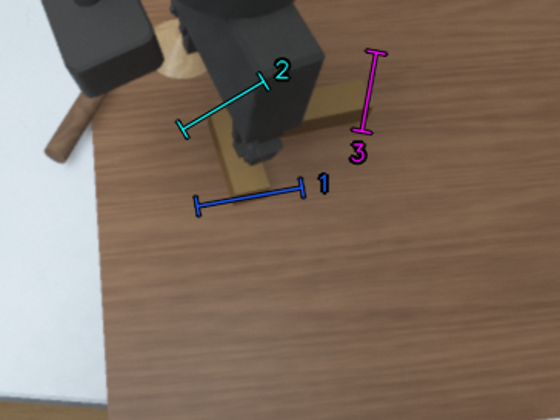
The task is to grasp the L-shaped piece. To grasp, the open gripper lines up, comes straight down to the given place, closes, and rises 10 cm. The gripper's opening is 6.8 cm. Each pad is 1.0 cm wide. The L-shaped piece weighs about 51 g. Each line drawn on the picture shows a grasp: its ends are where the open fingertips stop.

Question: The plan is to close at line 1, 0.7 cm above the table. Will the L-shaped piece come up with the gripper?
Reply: Yes.
